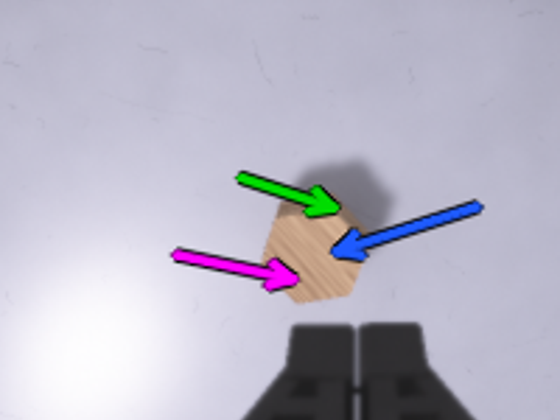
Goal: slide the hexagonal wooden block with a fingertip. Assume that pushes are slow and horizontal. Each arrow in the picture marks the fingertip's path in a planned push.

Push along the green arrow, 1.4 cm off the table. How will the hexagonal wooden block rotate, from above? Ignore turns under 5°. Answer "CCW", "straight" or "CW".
CW
